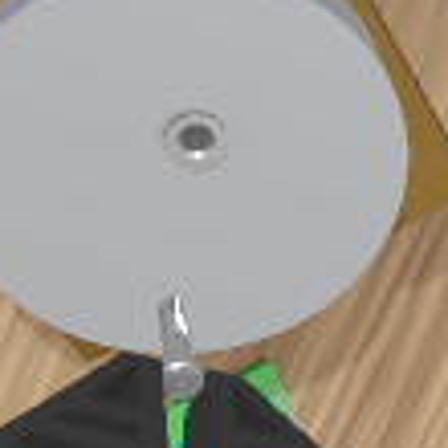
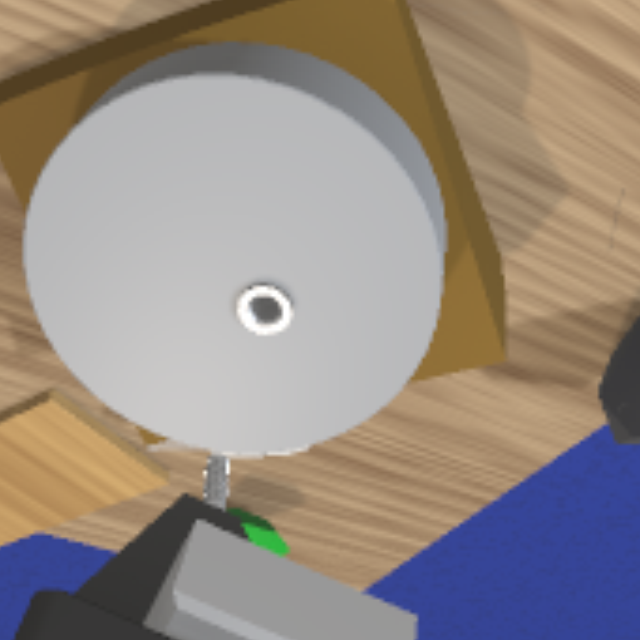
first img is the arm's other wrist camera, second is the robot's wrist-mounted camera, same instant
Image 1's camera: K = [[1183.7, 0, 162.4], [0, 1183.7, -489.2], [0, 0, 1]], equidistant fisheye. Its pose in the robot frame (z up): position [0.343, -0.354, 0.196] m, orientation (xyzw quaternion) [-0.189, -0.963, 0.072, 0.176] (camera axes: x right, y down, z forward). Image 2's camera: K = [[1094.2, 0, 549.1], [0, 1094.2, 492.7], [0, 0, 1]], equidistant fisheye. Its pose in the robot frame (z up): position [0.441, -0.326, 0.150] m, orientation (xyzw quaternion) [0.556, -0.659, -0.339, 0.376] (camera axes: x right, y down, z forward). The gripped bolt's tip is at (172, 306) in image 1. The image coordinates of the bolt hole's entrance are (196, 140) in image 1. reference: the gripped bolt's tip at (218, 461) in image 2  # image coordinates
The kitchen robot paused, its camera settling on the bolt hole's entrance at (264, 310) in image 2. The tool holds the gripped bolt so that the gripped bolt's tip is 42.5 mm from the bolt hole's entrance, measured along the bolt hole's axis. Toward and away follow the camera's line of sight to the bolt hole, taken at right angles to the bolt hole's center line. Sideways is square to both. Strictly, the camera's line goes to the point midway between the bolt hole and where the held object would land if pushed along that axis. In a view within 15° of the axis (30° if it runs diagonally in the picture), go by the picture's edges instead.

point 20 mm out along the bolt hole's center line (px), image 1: (199, 212)
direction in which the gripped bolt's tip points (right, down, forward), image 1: [-0.04, 0.16, 0.99]
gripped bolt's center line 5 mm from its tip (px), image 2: (215, 489)
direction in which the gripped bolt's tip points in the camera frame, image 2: [-0.15, -0.69, 0.71]
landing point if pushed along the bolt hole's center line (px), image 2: (273, 293)
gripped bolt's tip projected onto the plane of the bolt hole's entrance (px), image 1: (171, 135)
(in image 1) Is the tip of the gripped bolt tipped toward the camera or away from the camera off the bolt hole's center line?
away
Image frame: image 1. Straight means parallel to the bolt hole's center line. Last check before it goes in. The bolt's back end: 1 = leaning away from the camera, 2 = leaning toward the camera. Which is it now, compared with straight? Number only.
2
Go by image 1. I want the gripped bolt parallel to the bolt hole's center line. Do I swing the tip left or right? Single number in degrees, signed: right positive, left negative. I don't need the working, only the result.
+2.9
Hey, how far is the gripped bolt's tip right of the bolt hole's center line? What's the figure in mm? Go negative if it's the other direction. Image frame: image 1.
-3.4
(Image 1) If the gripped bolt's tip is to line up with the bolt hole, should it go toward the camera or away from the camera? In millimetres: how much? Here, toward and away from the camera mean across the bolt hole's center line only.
1.1 mm away
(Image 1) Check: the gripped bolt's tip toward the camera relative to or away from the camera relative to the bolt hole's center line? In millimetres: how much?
1.1 mm toward
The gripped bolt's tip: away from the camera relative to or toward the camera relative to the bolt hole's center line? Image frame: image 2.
toward
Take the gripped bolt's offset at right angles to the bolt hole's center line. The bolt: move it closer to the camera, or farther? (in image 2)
Farther
